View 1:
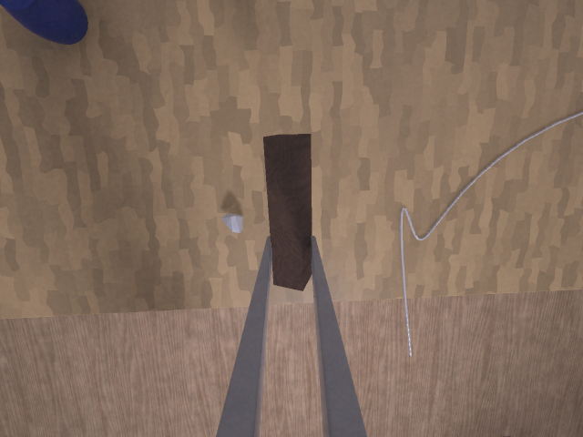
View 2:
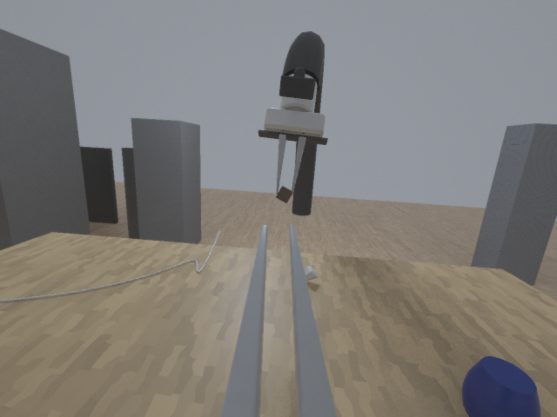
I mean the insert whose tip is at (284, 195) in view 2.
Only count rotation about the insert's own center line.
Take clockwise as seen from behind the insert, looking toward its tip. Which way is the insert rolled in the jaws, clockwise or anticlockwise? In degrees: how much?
Anticlockwise, 21°
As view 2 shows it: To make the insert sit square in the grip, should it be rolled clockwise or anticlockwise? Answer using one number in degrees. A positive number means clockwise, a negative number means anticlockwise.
-21
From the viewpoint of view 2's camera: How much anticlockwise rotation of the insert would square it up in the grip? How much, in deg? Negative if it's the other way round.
21
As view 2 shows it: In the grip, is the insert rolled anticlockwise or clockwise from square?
Clockwise
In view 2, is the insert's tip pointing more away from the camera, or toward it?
Toward
